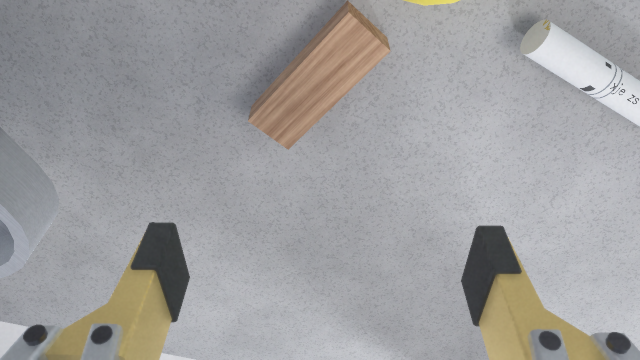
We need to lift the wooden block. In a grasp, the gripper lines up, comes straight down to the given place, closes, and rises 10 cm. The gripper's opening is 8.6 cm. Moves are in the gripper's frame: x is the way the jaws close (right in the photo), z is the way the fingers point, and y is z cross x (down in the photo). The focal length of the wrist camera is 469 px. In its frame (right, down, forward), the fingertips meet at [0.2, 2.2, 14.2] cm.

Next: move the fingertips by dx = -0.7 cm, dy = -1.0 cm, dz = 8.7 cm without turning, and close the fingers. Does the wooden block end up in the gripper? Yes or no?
No
